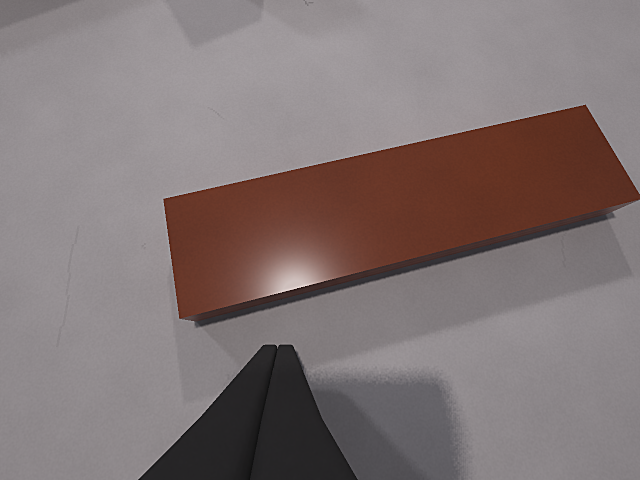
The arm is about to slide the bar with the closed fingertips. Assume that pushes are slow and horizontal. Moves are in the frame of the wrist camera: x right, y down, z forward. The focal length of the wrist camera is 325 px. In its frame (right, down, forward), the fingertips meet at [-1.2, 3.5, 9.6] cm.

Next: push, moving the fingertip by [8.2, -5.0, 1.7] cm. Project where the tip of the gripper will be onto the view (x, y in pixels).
[521, 197]

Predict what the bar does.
It slides, and turns counterclockwise by about 10° (seen from above).

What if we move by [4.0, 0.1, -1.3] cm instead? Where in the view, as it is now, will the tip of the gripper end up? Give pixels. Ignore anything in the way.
[430, 382]

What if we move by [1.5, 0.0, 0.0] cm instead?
[328, 358]
